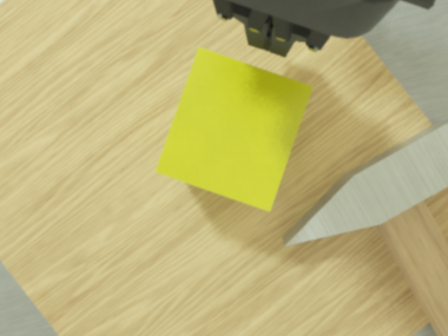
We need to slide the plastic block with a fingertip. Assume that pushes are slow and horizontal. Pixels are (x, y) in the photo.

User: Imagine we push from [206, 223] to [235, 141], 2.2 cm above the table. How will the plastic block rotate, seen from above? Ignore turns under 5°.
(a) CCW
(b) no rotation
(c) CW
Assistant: b
